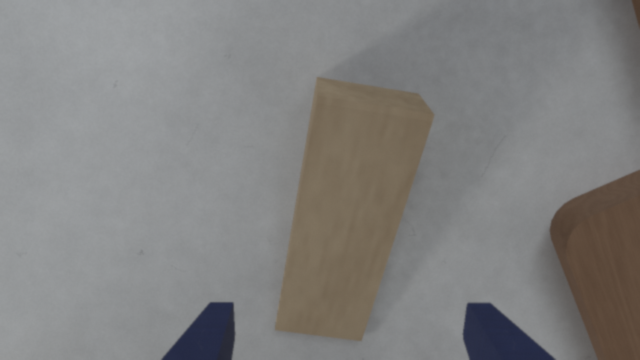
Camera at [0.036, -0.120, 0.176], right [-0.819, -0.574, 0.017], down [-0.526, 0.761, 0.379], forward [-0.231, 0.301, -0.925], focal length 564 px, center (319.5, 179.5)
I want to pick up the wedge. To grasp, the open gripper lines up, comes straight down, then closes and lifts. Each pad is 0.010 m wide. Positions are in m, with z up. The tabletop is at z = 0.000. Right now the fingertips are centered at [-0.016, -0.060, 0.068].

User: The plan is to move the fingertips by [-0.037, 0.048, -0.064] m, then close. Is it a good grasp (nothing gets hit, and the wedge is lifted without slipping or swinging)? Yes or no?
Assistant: No
